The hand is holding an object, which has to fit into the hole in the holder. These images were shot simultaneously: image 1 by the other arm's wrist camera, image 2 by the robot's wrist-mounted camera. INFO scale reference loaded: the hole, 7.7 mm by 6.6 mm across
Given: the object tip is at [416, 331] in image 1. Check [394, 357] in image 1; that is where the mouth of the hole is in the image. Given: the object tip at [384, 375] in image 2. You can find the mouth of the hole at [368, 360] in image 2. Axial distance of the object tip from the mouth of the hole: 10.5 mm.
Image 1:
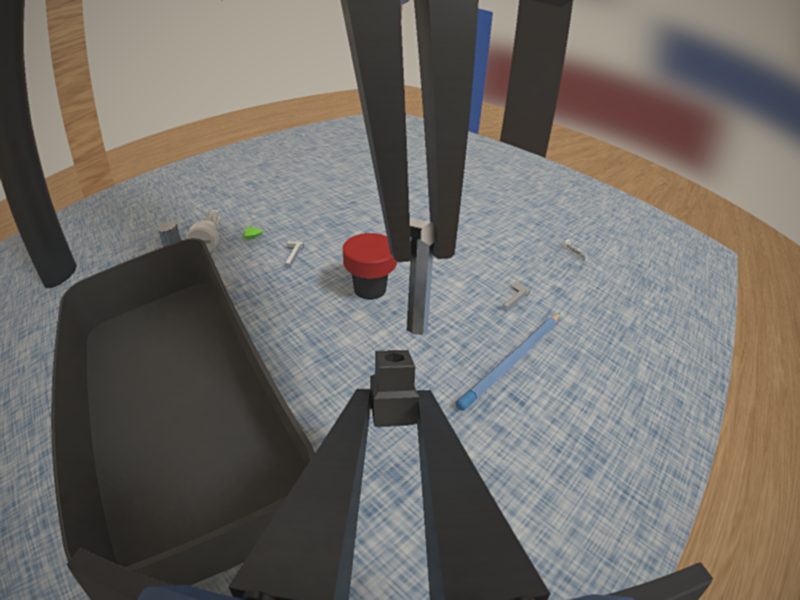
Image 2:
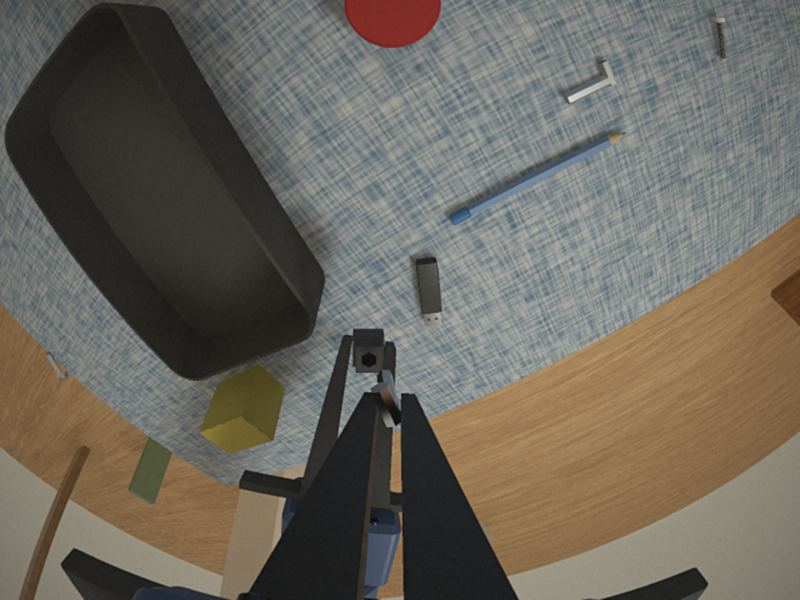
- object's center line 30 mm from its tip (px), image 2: [390, 411]
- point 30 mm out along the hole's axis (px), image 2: [370, 389]
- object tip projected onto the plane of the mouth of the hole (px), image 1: [415, 361]
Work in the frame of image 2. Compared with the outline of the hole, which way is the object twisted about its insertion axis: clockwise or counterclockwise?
It's twisted counterclockwise.
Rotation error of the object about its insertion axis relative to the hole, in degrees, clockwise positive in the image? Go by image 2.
-23
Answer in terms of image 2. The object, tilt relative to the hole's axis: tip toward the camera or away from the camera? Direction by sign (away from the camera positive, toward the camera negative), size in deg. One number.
-1
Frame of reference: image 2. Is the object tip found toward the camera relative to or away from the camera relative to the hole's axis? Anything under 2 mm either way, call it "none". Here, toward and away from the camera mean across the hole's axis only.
away
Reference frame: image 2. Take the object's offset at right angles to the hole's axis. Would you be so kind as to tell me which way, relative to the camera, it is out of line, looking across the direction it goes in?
Away from the camera
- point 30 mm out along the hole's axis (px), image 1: [398, 270]
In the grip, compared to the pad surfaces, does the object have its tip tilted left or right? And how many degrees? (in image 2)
left, 6 deg
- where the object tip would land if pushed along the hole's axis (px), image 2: [383, 366]
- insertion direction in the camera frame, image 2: [-0.10, -0.21, 0.97]
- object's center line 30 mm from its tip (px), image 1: [422, 238]
